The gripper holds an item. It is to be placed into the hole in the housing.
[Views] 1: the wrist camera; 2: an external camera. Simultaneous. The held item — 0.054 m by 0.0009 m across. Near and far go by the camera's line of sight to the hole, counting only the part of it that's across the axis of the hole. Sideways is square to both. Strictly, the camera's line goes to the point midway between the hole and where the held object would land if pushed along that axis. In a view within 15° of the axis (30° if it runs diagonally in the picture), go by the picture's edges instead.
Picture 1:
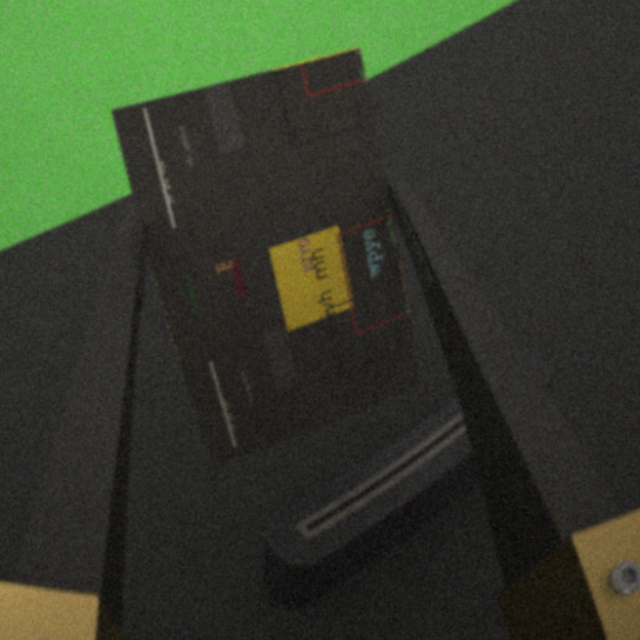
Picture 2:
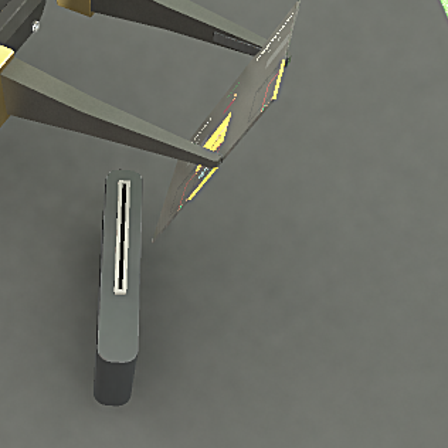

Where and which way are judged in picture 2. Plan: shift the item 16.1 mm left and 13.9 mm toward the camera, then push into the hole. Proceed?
No. Swing the item's upper end 22° left, pivoting on its leading end. Twist it 14° counterclockwise, as seen from its upper end. Then make that move, and guide it straight in.
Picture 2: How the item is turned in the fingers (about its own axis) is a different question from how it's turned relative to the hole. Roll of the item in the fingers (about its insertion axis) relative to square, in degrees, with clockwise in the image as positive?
-12°
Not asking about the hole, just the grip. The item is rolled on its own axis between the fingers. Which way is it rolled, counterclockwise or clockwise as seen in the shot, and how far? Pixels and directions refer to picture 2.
Counterclockwise, 12°
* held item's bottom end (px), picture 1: (320, 427)
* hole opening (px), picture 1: (398, 469)
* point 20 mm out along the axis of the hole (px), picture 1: (413, 426)
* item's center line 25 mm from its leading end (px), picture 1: (301, 343)
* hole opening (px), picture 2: (122, 234)
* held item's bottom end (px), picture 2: (167, 195)
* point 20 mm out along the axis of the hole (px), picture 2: (125, 203)
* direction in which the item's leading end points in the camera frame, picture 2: [-0.39, 0.40, 0.83]
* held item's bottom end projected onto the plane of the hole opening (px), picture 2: (164, 213)
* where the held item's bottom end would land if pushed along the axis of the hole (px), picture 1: (316, 450)
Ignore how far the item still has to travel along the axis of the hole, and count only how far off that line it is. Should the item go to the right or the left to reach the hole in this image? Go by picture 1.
The right
